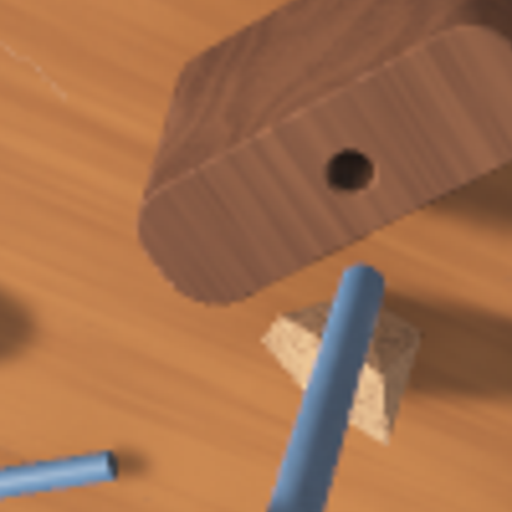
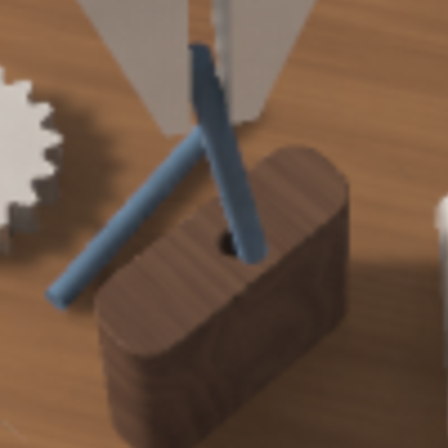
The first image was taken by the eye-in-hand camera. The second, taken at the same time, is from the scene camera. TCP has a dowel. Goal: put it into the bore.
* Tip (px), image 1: (363, 283)
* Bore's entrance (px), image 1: (351, 173)
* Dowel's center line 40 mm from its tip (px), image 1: (306, 476)
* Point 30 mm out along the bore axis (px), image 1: (344, 294)
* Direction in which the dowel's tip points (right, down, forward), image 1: [0.13, -0.60, 0.79]
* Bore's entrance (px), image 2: (235, 242)
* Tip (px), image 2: (252, 250)
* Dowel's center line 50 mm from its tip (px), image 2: (209, 104)
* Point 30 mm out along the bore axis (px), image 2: (230, 155)
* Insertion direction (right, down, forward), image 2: [0.05, 0.63, 0.77]
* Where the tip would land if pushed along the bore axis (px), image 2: (254, 282)
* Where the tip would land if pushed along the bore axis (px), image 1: (365, 238)
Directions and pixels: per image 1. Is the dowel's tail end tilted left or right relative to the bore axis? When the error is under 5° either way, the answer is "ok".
Left
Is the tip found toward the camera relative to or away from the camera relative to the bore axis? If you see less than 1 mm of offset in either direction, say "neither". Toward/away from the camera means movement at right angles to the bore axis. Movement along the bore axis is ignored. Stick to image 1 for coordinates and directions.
Away
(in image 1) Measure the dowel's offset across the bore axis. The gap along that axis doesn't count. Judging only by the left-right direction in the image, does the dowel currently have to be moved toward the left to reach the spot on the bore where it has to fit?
Yes
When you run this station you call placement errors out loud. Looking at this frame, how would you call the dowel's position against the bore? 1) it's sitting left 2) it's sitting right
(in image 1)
2
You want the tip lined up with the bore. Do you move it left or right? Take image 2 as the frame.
Left
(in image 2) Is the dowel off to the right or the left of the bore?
It's off to the right.
